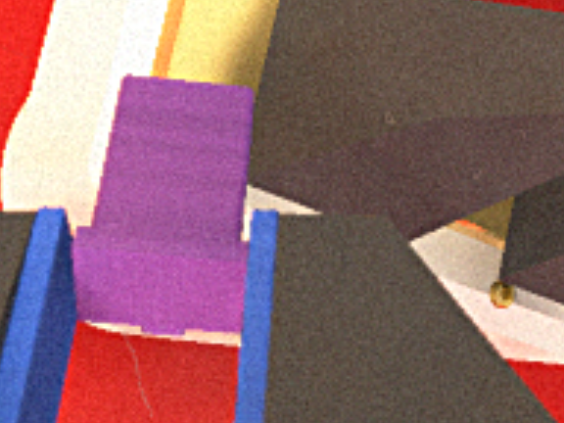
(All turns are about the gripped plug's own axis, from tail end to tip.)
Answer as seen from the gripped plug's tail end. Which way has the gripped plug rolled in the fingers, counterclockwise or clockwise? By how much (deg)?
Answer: clockwise, 7°
